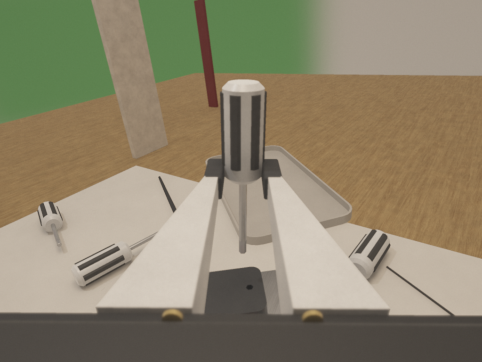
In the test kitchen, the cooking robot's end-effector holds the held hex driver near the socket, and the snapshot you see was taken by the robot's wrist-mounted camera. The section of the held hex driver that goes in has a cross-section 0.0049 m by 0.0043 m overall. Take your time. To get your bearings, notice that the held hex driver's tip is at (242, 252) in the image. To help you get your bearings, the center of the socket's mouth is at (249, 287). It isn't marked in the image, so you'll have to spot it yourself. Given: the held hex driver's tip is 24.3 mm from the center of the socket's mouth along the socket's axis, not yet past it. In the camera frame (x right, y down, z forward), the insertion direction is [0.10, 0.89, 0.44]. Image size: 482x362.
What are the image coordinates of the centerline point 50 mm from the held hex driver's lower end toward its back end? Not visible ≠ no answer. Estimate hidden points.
(242, 184)
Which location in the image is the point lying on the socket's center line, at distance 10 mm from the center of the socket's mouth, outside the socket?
(248, 275)
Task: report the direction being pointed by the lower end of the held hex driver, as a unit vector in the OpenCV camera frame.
[0.00, 0.90, 0.43]
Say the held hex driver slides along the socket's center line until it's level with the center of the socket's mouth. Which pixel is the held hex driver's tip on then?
(246, 279)
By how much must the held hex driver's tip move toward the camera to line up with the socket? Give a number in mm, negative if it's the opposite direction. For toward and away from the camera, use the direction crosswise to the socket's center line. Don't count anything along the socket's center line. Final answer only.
7
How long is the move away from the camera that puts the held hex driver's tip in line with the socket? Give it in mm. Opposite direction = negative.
-7
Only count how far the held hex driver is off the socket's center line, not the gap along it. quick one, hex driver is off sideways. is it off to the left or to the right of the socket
to the left
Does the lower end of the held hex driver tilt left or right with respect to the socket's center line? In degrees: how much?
Left, 5.7°
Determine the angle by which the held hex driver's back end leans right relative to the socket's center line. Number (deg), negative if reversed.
5.7
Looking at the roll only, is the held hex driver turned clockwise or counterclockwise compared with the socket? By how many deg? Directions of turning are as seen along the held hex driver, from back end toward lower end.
Unclear from this view: somewhere between 33.0° clockwise and 11.0° counterclockwise. I'd look again from closer, or from another side.
